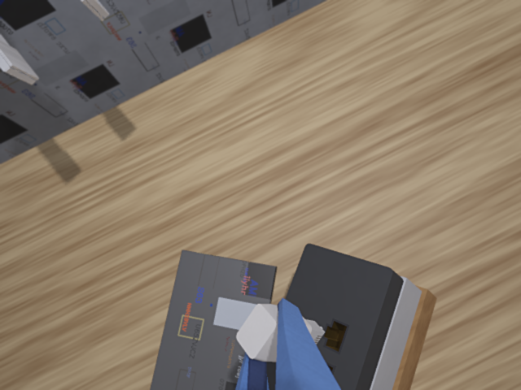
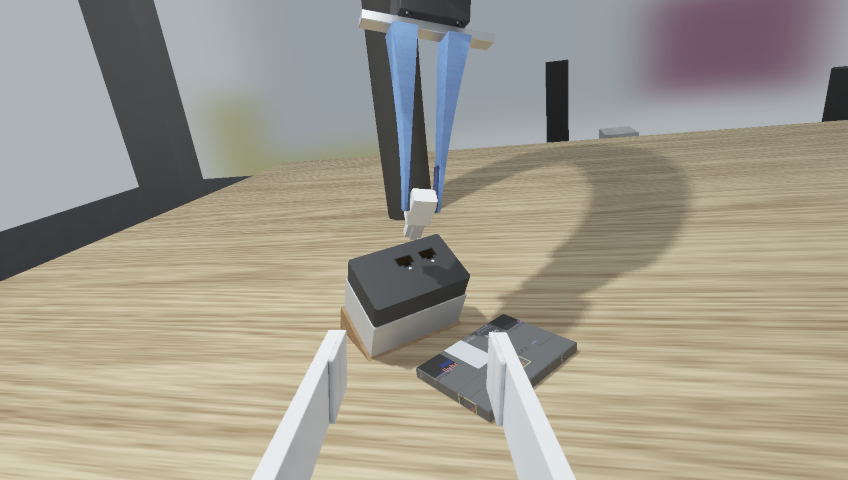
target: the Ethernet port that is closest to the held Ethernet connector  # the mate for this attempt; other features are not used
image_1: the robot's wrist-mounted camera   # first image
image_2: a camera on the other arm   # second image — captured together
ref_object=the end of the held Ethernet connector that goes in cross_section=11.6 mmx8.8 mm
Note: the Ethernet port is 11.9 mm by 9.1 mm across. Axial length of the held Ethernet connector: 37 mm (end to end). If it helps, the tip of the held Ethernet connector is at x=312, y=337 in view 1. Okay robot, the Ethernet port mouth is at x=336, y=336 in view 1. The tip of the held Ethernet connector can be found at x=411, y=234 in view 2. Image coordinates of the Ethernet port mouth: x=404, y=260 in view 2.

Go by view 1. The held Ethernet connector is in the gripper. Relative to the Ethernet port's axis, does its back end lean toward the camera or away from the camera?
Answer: away
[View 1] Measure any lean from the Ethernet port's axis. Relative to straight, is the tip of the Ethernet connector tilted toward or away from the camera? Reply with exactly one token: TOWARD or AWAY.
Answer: TOWARD
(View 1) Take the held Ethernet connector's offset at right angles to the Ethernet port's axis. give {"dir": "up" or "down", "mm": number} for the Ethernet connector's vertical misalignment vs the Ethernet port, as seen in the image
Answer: {"dir": "down", "mm": 3}
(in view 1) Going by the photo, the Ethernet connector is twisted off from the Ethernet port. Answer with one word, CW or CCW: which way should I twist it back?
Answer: CCW
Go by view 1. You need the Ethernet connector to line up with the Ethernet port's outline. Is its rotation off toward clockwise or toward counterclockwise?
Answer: It's off toward clockwise.
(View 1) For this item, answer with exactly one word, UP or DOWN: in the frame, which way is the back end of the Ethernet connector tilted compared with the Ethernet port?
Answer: DOWN
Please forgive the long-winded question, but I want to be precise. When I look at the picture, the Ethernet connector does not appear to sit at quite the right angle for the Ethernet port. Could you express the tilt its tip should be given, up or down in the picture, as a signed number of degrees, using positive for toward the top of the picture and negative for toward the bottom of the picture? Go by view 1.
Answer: -3°
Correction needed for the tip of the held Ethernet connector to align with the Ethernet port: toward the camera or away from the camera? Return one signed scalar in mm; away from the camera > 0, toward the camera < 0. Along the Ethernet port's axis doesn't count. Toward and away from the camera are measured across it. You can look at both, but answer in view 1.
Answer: 0
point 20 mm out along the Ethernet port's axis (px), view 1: x=318, y=331
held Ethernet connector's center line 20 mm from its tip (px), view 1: x=284, y=334
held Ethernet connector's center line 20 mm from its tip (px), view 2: x=418, y=213
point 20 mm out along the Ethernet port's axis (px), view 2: x=407, y=241
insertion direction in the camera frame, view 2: [-0.14, 0.71, 0.69]
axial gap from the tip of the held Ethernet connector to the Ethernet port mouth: 25 mm
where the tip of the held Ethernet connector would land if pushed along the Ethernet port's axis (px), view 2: x=407, y=258
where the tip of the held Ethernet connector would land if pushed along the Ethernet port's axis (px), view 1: x=335, y=343
